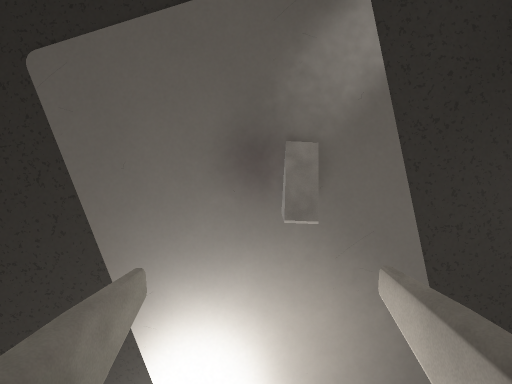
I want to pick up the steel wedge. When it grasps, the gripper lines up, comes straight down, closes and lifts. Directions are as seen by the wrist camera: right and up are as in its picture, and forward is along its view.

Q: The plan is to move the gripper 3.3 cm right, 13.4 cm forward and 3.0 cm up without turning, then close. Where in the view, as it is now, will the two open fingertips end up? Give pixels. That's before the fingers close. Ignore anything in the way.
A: (238, 202) and (361, 201)

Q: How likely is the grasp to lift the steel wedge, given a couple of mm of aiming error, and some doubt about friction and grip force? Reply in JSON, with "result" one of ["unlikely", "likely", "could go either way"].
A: {"result": "likely"}

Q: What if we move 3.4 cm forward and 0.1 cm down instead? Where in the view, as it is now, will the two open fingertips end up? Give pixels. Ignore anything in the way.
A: (166, 267) and (356, 265)

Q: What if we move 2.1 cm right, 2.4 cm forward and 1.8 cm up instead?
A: (204, 233) and (404, 231)

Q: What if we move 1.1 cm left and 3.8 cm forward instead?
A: (148, 263) and (333, 261)

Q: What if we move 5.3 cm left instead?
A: (23, 282) and (256, 279)

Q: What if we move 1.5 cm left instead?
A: (111, 282) and (343, 279)

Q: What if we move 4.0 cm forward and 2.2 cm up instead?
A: (169, 222) and (352, 220)

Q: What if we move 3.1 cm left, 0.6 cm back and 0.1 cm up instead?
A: (66, 284) and (309, 281)
